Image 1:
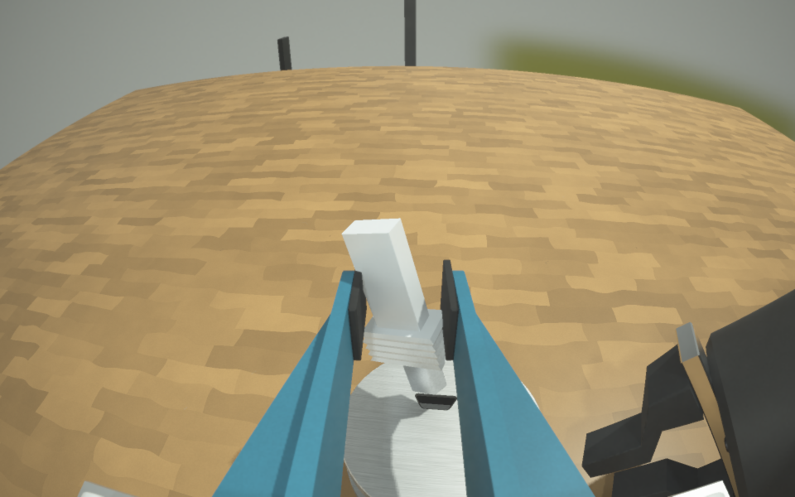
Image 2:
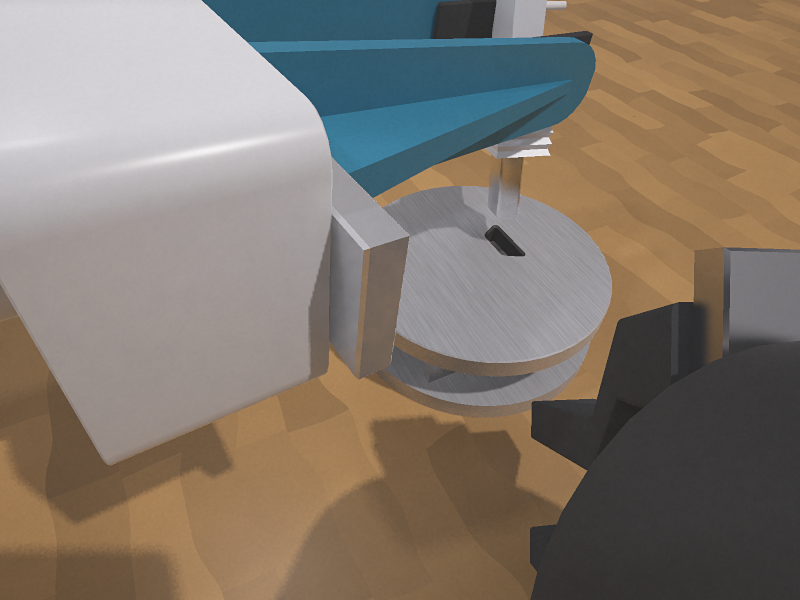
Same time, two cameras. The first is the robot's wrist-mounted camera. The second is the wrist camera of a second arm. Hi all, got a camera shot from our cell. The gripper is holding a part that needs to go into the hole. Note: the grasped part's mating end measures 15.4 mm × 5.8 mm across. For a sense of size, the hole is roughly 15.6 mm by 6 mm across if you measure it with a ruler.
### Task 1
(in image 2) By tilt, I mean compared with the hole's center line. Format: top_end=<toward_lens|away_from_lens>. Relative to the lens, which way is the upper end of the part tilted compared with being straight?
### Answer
top_end=away_from_lens
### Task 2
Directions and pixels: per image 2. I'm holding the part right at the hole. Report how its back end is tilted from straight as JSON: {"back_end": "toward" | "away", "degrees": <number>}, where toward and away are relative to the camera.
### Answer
{"back_end": "away", "degrees": 14.2}
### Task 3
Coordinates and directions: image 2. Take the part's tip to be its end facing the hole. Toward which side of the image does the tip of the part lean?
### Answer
Right
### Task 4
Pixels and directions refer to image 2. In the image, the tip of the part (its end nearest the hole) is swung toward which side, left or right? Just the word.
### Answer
right
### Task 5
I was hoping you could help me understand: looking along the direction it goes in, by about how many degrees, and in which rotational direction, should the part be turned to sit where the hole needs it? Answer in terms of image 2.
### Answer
17.0° counterclockwise
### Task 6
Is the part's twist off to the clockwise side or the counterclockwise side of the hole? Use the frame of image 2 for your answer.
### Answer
clockwise
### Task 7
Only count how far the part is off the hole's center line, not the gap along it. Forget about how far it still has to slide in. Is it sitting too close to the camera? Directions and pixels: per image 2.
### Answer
No
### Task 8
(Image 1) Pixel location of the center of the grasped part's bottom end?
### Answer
(426, 387)
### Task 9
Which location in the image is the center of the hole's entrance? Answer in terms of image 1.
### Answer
(435, 402)
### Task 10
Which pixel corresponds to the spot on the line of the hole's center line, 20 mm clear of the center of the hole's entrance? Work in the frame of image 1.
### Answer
(438, 371)
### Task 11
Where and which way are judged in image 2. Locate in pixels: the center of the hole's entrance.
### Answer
(502, 242)
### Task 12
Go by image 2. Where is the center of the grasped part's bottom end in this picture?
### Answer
(500, 211)
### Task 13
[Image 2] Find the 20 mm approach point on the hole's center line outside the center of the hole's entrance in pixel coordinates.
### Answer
(514, 189)
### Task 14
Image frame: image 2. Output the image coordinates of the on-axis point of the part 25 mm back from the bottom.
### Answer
(507, 128)
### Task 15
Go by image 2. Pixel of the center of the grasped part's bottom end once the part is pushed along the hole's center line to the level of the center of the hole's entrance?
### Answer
(495, 234)
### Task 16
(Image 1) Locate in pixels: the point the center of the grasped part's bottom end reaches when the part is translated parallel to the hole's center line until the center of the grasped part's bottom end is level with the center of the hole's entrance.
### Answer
(425, 401)
